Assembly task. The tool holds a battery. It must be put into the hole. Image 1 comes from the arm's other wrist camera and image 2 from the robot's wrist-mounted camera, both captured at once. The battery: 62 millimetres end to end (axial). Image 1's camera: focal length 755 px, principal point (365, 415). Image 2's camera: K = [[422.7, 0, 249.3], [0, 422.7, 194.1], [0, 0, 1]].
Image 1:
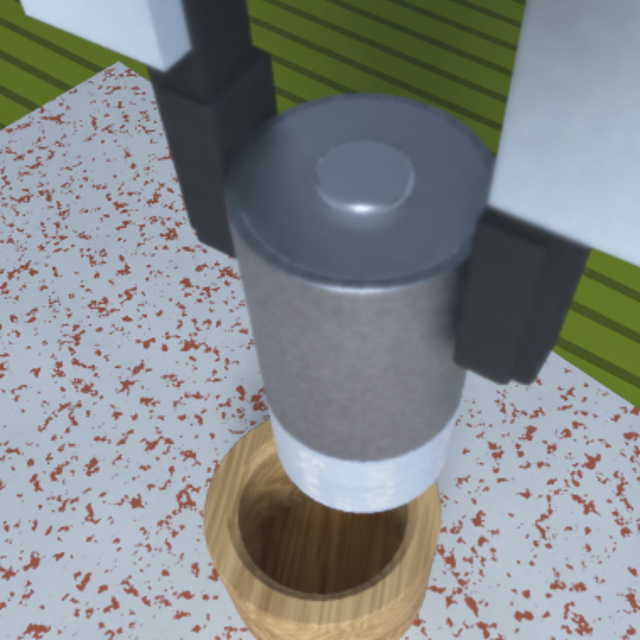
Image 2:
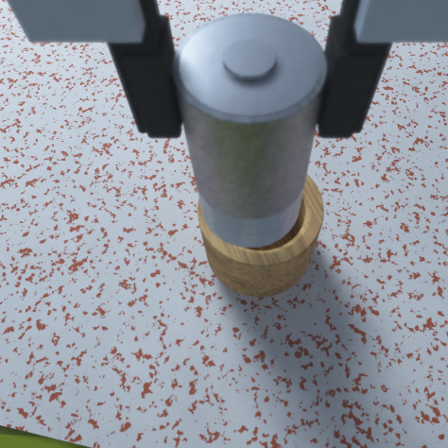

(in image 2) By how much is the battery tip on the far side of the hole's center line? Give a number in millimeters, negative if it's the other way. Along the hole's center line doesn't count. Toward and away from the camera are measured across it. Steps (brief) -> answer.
Image 2: leading end at (250, 202), hole at (260, 206)
Image 1: leading end at (363, 432), hole at (322, 507)
Let g be the gap along the axis, d the offset away from image 2's camera, and s the offset to the right in image 2
s ≈ -3.7 mm
In image 2 it looks 1.0 mm out along the axis: 0.48 g + 0.88 d + 0.02 s = 1.0
In image 1 it looks 12.9 mm out along the axis: 0.4 g - 0.7 d + 0.59 s = 12.9
Solving: g = 20.4 mm, d = -9.9 mm
Final answer: -9.9

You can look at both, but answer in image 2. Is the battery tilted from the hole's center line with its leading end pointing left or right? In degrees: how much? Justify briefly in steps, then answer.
Leading end at (250, 202)
50 mm back along its center line: (249, 98)
If it were straight, that would be at (250, 98)
The difference has a component of 0.6 px left
At about 4.28 px/mm, that's 0.6 / 4.28 = 0.1 mm
Its top leans asin(0.1 / 50) = 0° that way
Final answer: 0°

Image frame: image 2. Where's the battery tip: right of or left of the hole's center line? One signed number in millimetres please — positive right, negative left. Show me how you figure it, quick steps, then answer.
Leading end at (250, 202), hole at (260, 206)
Gap along the axis ≈ 20.4 mm
Pushed straight in, it lands at (250, 229)
Its miss has a component of 9.6 px left
Scale that way ≈ 2.61 px/mm
Offset = 9.6 / 2.61 = 3.7 mm
Final answer: -3.7

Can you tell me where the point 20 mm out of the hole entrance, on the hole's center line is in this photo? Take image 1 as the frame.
(317, 463)

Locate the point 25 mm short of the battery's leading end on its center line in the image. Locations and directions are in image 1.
(363, 355)

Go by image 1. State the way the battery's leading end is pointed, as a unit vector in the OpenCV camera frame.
[0.00, 0.50, 0.86]

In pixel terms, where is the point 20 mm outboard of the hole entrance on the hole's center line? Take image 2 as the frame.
(261, 178)

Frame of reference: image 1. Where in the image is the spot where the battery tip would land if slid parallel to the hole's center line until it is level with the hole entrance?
(363, 478)
